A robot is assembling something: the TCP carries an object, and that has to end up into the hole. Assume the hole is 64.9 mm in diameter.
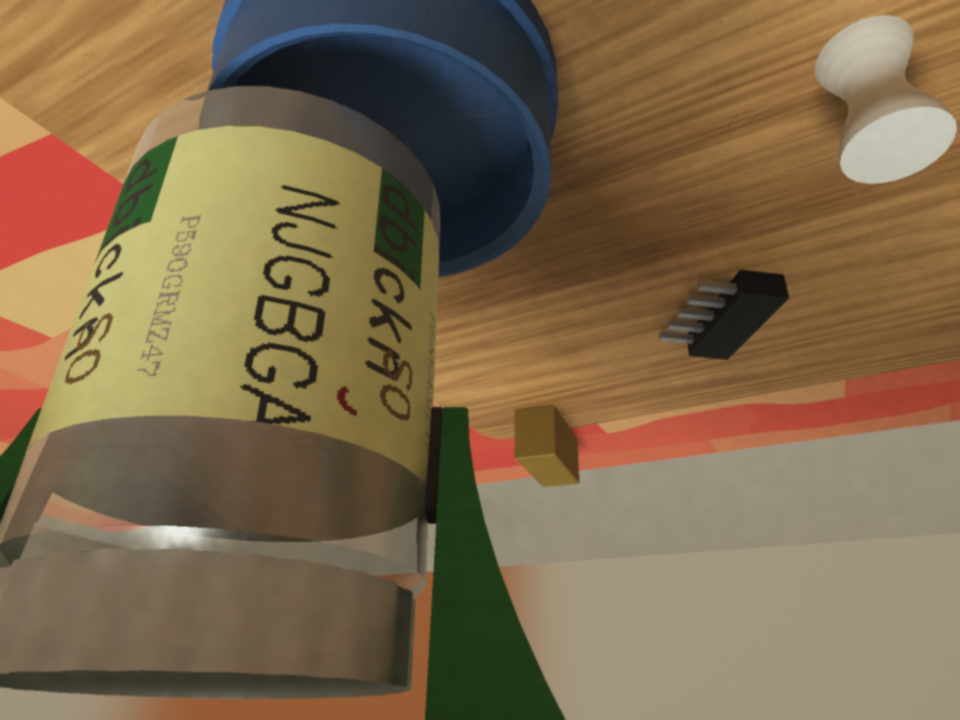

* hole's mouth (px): (379, 180)
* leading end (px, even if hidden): (295, 202)
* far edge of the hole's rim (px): (357, 267)
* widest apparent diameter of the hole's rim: 320 px
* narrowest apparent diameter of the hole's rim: 222 px
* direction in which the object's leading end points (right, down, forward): [0.00, -0.87, 0.50]
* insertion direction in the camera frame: [0.03, -0.88, 0.48]
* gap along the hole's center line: 9.0 mm
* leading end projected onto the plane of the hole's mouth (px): (302, 169)

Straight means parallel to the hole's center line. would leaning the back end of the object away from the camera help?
yes

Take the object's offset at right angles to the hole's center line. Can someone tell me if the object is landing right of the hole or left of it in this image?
It's landing left of it.

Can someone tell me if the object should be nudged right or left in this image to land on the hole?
It should be nudged right.

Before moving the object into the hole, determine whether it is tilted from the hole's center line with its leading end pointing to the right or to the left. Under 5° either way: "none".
none
